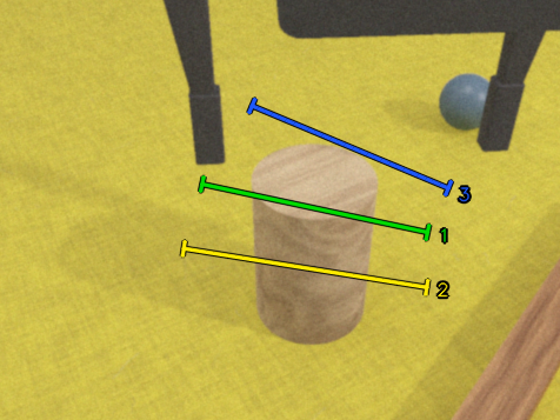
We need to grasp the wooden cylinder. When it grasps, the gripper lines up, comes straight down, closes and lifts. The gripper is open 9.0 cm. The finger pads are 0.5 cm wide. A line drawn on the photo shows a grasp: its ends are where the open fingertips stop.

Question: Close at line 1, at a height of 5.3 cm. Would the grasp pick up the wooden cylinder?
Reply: Yes
